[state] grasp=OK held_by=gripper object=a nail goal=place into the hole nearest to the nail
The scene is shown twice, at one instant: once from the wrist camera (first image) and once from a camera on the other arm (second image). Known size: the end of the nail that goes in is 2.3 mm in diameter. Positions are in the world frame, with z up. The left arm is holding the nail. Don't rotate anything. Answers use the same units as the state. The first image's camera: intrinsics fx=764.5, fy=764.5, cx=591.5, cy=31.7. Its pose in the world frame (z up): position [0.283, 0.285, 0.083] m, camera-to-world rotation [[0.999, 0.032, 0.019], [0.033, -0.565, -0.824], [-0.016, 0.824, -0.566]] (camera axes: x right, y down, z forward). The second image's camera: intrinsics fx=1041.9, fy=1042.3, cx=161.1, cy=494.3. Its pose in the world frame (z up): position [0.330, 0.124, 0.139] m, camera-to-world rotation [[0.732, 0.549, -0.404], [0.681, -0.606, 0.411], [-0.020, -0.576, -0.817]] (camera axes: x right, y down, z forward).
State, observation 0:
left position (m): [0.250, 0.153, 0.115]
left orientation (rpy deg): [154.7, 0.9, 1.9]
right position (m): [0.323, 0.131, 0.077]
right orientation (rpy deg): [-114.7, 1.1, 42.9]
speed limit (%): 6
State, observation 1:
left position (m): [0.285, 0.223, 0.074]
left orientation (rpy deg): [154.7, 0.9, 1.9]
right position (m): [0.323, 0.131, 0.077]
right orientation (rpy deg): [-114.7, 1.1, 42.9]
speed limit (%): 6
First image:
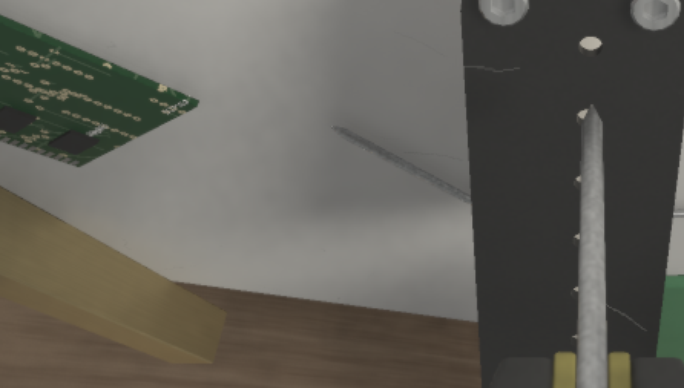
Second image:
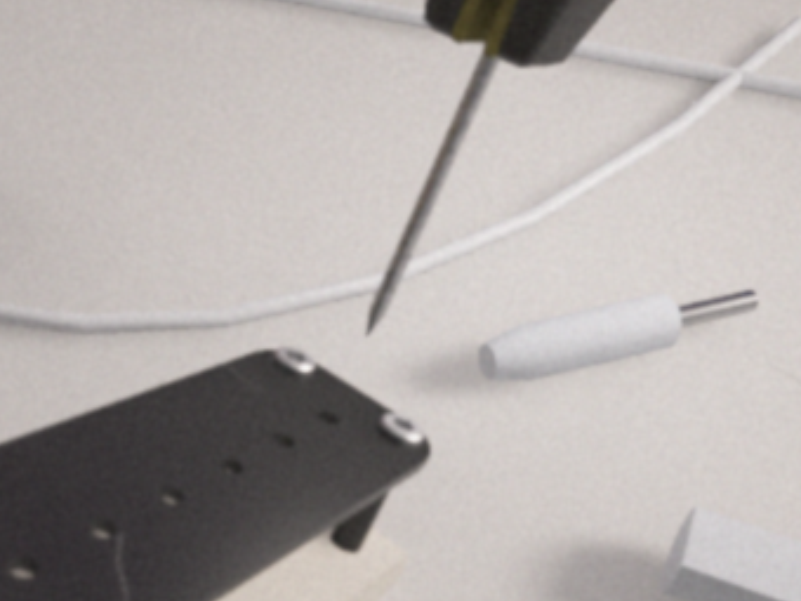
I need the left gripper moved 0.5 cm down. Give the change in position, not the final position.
[0.000, 0.000, -0.005]

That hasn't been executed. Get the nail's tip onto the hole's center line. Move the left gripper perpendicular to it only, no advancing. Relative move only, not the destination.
[0.000, 0.000, 0.000]
